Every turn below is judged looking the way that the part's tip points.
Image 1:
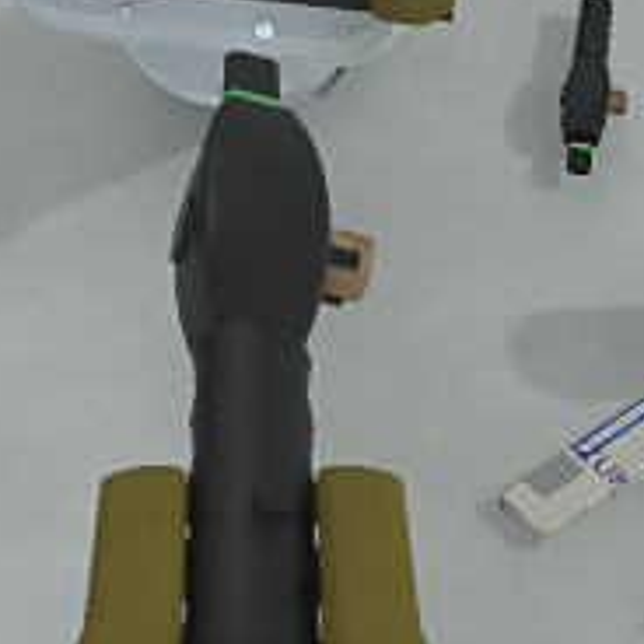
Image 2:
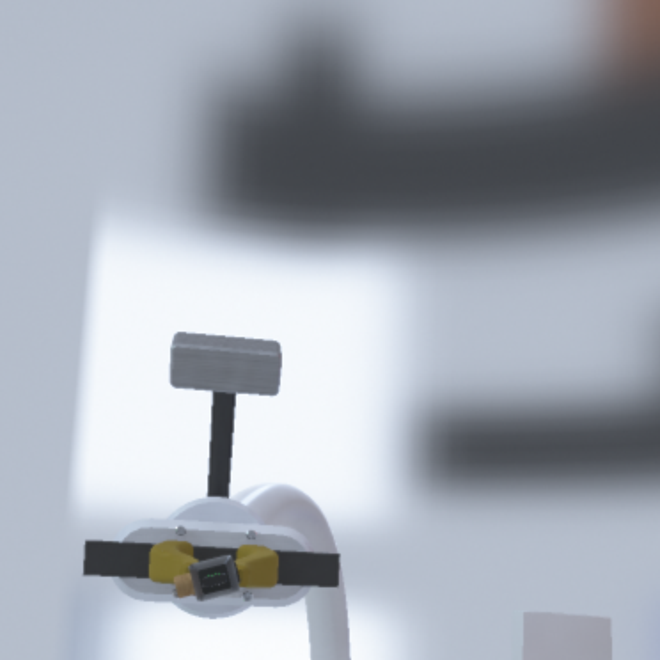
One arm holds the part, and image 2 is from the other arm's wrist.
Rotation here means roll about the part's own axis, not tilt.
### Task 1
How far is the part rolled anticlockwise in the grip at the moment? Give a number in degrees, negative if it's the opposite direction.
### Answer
-17
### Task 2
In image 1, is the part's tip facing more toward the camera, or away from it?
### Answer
away
